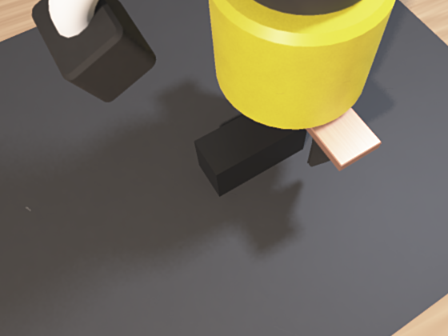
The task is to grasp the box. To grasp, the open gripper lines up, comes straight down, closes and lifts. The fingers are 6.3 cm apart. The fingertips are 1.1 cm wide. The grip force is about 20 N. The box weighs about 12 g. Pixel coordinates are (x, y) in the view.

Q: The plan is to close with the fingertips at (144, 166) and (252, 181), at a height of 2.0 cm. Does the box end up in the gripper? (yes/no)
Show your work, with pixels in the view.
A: Way in: clear.
The fingers overlap it by 1.0 cm from their tips.
They meet a corner or a slope.
That's too steep for friction to hold.
Answer: no
